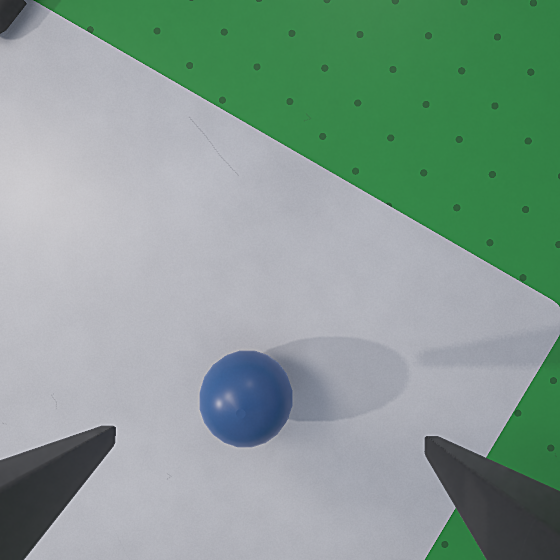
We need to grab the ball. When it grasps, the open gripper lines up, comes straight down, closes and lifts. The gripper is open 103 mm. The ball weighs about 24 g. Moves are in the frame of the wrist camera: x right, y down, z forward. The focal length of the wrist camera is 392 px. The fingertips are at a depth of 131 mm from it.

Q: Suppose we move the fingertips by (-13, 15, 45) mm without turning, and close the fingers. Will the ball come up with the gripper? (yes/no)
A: no
